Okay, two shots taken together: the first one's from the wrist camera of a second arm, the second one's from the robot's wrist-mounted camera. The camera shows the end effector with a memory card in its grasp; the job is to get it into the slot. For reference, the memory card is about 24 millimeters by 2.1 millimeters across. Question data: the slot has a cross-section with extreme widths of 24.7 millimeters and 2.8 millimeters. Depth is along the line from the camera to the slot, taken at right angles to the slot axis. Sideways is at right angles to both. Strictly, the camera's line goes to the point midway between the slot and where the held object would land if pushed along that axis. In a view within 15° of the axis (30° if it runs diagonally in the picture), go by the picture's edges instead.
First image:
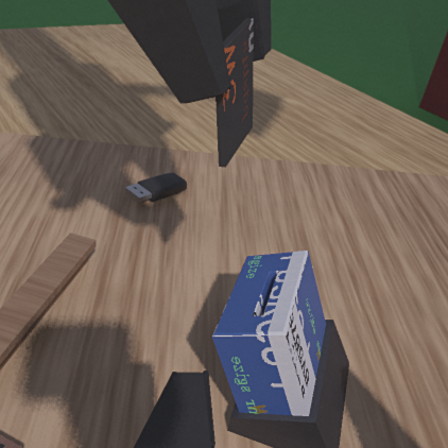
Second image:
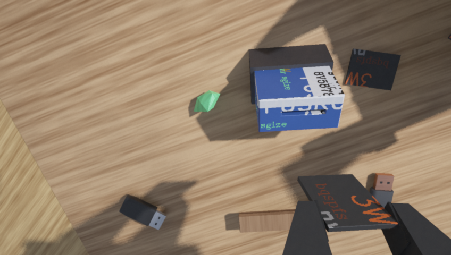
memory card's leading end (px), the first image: (236, 146)
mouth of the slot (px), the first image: (266, 292)
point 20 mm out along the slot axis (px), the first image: (251, 240)
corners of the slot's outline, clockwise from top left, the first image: (269, 271), (277, 271), (262, 315), (253, 315)
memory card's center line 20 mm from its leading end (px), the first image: (235, 79)
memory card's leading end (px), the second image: (324, 176)
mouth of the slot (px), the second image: (303, 112)
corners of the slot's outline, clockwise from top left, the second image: (281, 111), (326, 109), (325, 113), (281, 115)
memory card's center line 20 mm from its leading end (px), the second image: (346, 205)
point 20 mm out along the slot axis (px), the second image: (310, 135)
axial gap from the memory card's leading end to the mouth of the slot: 51.2 mm
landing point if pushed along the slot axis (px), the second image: (302, 107)
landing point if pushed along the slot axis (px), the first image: (276, 289)
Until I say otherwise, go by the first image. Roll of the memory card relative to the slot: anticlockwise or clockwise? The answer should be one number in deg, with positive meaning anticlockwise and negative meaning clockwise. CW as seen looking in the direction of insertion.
-6
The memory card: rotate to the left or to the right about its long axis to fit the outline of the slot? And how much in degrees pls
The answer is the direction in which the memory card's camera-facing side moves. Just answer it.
6 deg right
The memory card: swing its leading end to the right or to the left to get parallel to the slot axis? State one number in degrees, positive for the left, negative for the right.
-13
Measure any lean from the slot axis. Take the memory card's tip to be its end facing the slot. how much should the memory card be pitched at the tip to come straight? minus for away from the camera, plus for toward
+13°
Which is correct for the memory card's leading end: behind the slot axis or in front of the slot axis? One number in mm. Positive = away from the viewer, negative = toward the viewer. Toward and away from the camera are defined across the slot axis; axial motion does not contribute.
-0.2
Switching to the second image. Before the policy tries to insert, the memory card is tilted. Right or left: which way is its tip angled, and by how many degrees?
Left, 12 degrees
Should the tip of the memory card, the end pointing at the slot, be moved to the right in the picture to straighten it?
Yes
